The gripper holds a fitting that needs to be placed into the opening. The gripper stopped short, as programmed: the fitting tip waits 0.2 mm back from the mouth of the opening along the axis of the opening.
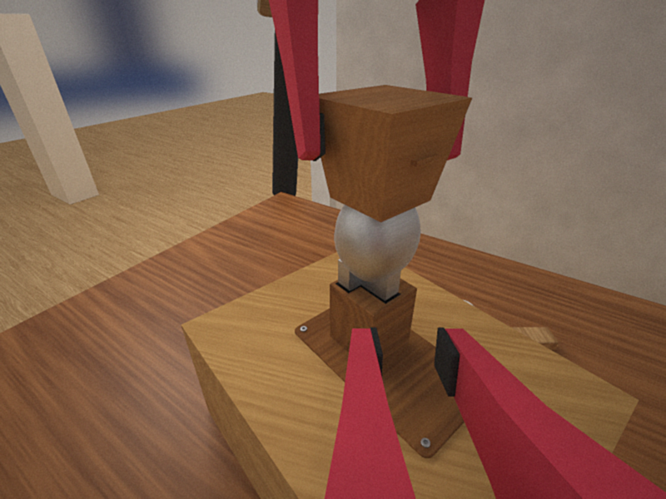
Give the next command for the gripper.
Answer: It's lined up and straight, so guide it straight in.
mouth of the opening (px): (373, 285)
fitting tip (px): (373, 285)
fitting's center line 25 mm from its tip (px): (376, 247)
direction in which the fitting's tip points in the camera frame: [0.00, 0.84, 0.54]
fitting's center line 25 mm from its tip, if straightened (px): (375, 247)
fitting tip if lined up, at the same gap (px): (373, 285)
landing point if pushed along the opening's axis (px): (373, 285)
